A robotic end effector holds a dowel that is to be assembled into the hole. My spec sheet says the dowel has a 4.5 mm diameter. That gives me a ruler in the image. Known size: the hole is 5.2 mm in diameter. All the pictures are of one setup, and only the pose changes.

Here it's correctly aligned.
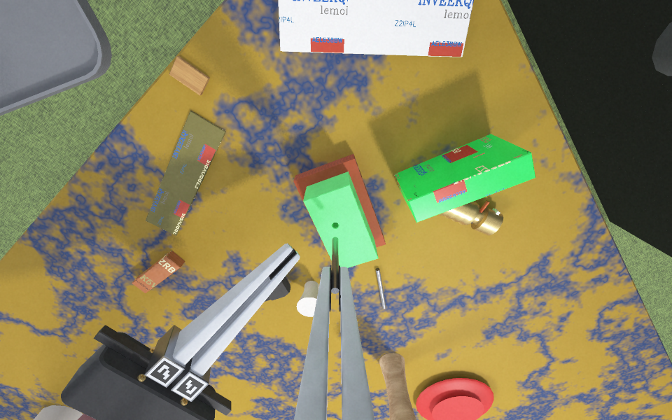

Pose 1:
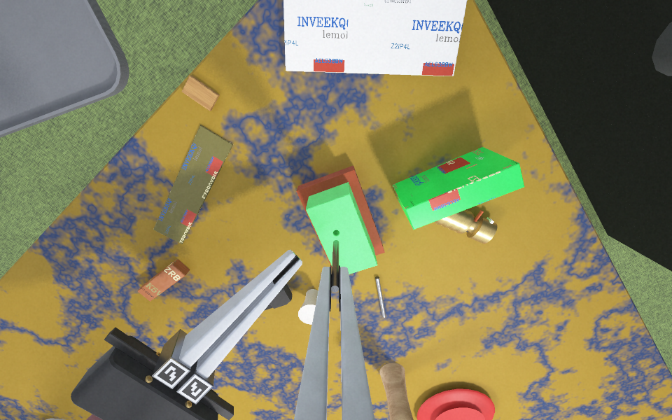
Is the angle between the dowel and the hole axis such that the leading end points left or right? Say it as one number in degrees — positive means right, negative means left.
1
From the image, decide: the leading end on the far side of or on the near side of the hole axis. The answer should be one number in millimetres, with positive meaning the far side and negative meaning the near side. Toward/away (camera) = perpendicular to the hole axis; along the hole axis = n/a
-6.9
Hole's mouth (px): (336, 233)
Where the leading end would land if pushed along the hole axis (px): (336, 225)
